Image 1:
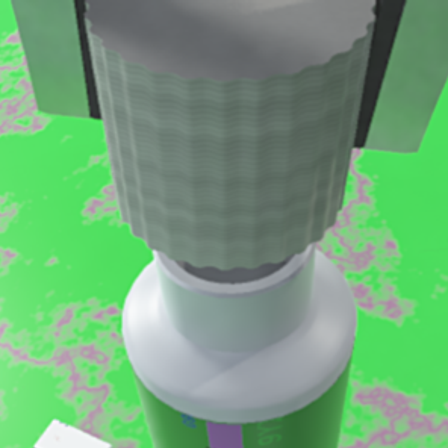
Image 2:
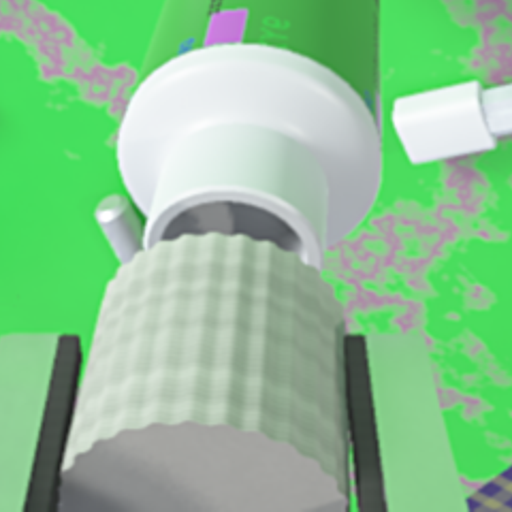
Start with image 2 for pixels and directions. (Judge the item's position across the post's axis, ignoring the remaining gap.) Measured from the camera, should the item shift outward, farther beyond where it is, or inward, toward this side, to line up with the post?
Inward
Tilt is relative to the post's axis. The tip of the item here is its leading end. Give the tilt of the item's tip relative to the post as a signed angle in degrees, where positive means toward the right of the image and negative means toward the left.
-3°
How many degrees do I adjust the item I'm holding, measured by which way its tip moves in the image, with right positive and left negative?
3°
